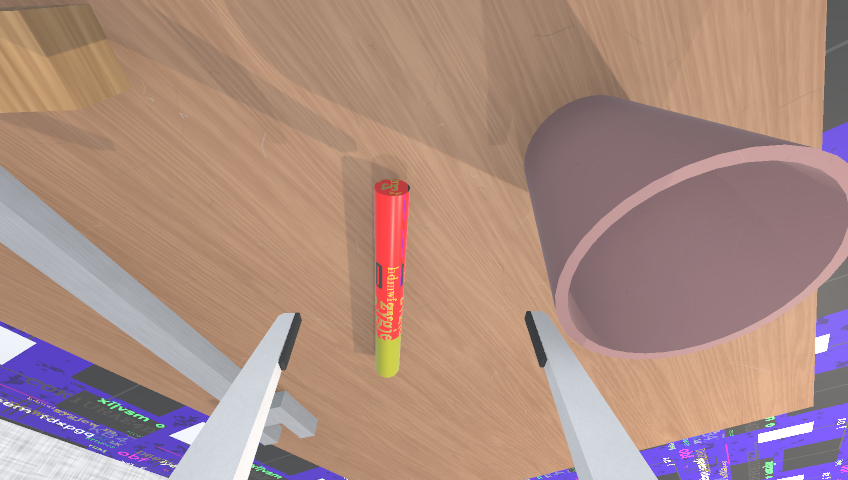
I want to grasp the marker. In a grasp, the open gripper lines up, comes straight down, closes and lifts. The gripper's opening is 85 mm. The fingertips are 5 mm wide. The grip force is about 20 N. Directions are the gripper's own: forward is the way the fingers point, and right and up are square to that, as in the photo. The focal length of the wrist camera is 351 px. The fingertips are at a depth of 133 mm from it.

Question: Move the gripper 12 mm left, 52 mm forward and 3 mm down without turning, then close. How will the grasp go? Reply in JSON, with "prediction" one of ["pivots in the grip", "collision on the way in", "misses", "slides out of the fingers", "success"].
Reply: {"prediction": "success"}

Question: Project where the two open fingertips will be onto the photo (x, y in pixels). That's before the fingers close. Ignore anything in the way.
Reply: [305, 239] and [475, 239]

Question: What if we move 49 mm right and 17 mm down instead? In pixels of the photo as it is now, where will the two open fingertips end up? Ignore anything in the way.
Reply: [429, 343] and [633, 341]

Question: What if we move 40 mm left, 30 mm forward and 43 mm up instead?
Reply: [187, 174] and [419, 175]

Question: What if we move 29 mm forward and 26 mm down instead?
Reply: [326, 305] and [500, 304]

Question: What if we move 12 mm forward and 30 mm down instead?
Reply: [320, 339] and [505, 337]

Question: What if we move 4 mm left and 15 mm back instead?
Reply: [278, 350] and [524, 347]

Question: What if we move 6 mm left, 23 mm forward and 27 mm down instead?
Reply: [311, 316] and [490, 315]

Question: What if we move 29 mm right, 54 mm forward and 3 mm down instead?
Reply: [387, 237] and [553, 236]

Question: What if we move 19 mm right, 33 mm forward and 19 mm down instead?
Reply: [366, 287] and [539, 287]
